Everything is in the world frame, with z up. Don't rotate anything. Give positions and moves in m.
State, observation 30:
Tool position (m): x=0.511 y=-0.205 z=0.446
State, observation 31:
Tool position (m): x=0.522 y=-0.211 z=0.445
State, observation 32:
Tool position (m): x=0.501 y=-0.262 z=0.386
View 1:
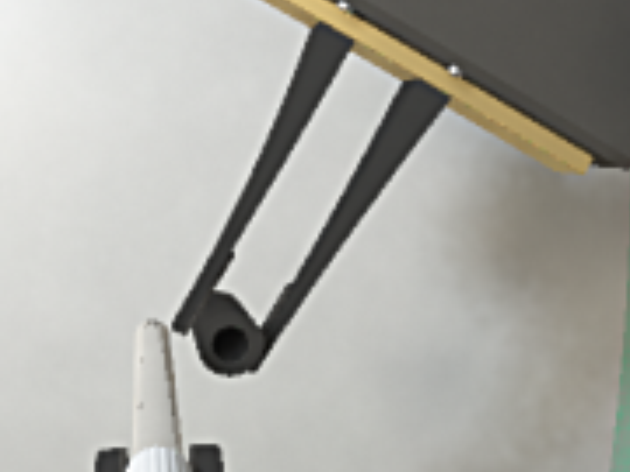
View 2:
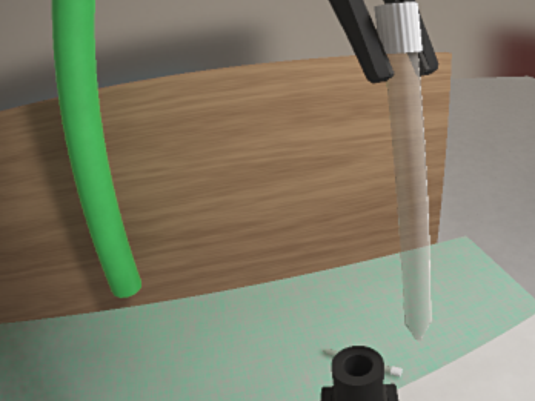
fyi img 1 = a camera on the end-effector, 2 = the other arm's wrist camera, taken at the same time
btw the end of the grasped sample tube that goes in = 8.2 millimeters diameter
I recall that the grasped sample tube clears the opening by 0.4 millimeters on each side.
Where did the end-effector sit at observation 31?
x=0.522 y=-0.211 z=0.445
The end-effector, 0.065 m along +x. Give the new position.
x=0.566 y=-0.262 z=0.386
